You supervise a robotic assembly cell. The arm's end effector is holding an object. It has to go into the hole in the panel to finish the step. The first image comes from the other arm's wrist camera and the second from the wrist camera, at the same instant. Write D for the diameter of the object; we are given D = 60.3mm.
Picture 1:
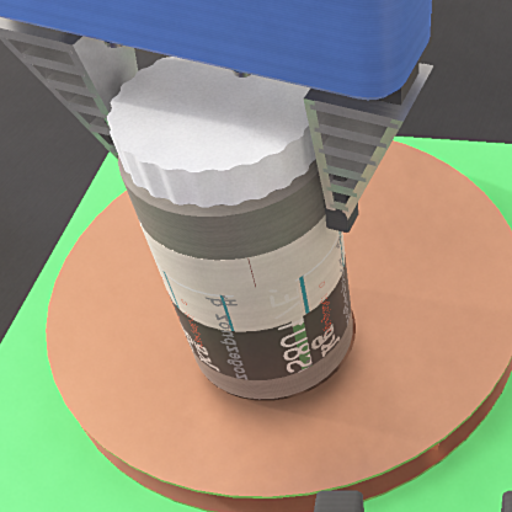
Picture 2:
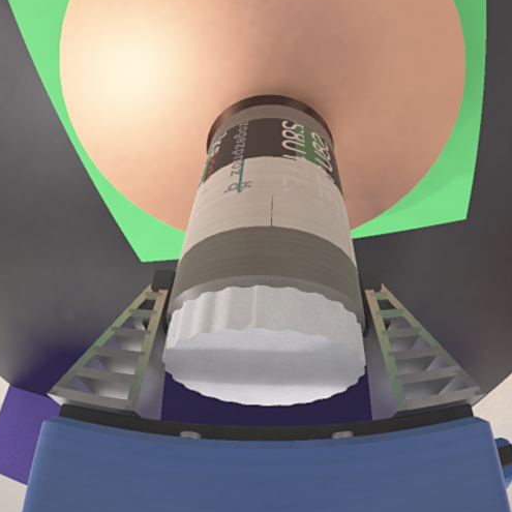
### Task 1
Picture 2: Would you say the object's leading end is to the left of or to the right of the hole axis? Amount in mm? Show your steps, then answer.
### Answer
Leading end at (271,159), hole at (269,153)
Gap along the axis ≈ 1.8 mm
Pushed straight in, it lands at (271,157)
Its miss has a component of 1.8 px to the right
Scale that way ≈ 2.07 px/mm
Offset = 1.8 / 2.07 = 0.9 mm
=> 0.9 mm right

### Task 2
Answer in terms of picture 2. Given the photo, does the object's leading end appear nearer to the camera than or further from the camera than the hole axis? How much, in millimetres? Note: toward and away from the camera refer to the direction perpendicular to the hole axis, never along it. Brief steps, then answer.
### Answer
Picture 2: leading end at (271,159), hole at (269,153)
Picture 1: leading end at (274,334), hole at (275,331)
Let g be the gap along the axis, d the offset away from picture 2's camera, and s the offset to the right in picture 2
s ≈ 0.9 mm
In picture 2 it looks 2.9 mm out along the axis: 0.56 g + 0.83 d = 2.9
In picture 1 it looks -0.7 mm out along the axis: 0.61 g - 0.63 d - 0.47 s = -0.7
Solving: g = 1.9 mm, d = 2.2 mm
=> 2.2 mm further
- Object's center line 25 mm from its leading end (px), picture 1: (264,292)
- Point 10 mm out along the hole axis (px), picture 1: (271,316)
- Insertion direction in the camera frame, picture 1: [-0.01, 0.64, 0.77]
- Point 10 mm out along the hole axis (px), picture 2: (269,165)
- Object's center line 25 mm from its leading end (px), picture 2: (270,192)
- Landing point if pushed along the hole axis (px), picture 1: (275,336)
